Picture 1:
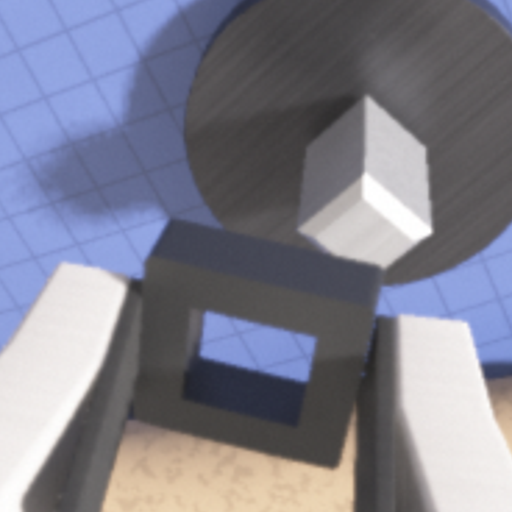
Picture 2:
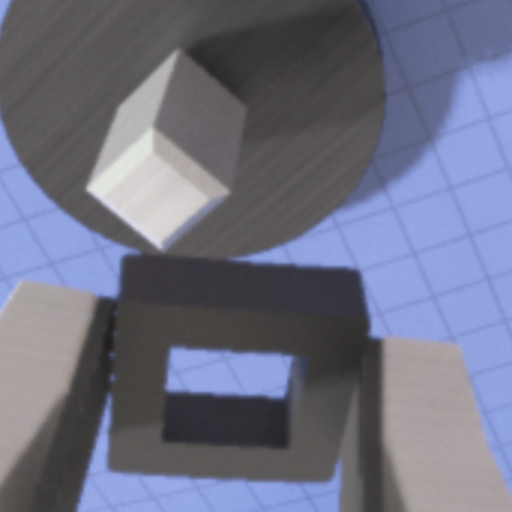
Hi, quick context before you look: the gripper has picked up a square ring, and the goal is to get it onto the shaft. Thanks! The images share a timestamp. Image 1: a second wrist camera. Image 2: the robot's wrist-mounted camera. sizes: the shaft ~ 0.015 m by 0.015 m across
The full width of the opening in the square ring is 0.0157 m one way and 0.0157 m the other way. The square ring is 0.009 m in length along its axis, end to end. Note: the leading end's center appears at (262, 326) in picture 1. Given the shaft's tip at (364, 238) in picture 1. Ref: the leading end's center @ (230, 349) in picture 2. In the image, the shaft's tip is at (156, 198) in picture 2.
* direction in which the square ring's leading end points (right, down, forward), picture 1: [0.20, -0.34, 0.92]
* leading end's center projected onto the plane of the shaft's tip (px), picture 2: (248, 227)
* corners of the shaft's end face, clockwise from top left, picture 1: (314, 237), (364, 196), (414, 238), (363, 277)
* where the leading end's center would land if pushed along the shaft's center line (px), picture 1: (279, 212)
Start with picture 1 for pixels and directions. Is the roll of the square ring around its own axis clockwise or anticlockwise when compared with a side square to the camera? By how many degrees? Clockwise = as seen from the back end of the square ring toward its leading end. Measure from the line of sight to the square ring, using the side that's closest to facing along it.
9° anticlockwise
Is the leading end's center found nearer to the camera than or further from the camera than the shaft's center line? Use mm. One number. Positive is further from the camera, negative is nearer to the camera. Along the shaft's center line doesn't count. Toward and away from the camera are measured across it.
-3.6
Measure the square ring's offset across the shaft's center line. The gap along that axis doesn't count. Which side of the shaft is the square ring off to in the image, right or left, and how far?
Left, 13.5 mm
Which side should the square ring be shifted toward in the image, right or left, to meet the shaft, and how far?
Right, 13.5 mm
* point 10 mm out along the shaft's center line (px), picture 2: (144, 237)
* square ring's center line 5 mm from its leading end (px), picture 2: (231, 376)
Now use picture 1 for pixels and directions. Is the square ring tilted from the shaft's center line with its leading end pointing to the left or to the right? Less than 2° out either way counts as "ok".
right
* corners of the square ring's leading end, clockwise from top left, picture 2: (120, 249), (363, 266), (325, 432), (109, 420)
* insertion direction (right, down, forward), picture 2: [0.07, -0.38, 0.92]
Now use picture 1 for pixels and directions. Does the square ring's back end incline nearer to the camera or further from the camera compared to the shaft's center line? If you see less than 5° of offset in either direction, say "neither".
neither
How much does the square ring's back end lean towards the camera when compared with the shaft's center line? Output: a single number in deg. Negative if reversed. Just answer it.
+2
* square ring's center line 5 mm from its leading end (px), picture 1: (253, 349)
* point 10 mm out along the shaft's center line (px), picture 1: (363, 277)
